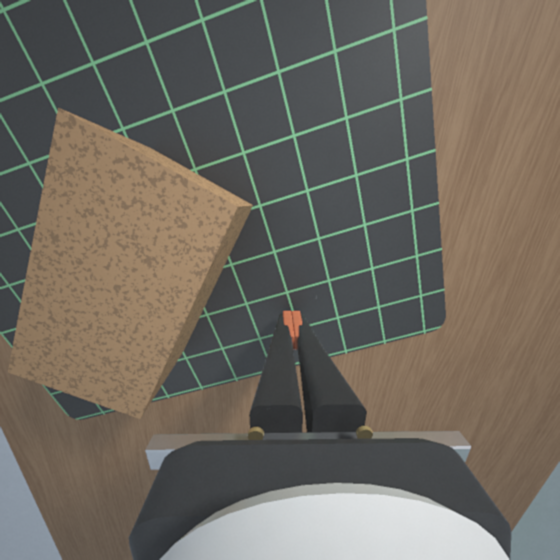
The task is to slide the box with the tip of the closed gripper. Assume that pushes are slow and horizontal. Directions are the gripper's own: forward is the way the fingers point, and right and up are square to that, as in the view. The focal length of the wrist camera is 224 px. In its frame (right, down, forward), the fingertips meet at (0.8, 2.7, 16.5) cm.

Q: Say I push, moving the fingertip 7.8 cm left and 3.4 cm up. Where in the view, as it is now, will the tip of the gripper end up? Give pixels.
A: (177, 272)

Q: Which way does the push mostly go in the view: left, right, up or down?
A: left

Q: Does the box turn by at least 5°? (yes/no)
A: no
